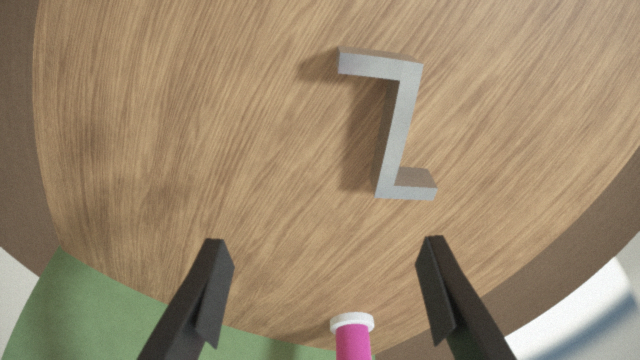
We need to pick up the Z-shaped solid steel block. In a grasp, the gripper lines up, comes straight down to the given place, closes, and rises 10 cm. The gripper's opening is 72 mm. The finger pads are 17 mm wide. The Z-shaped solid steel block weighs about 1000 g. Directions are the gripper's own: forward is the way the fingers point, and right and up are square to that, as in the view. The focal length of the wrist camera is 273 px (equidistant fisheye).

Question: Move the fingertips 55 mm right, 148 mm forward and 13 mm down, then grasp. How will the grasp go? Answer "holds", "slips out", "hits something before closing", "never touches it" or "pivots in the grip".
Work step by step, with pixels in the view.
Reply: Open fingertips: (345, 119) and (426, 120)
Their height above the table: 25 mm
Way in: clear.
The fingers overlap it by 9 mm from their tips.
Width at the pads: 16 mm
Once gripped, the pads press on it head-on.
Weight: about 1000 g
Center of mass: (392, 129), 13 mm horizontally from the middle of where it's gripped
The pads can hold that.
Answer: holds

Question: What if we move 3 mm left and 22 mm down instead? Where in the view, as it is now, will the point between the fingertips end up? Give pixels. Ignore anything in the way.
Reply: (316, 286)

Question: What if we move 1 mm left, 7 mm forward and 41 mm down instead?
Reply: (322, 293)
